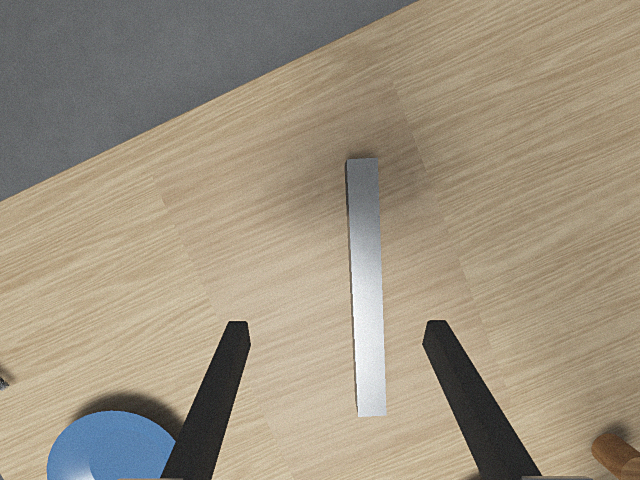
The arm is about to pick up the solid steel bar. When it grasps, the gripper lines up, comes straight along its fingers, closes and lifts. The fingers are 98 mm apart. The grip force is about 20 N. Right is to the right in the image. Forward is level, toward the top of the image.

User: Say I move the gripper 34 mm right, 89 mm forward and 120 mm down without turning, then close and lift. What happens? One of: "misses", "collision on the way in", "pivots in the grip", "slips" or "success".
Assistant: pivots in the grip
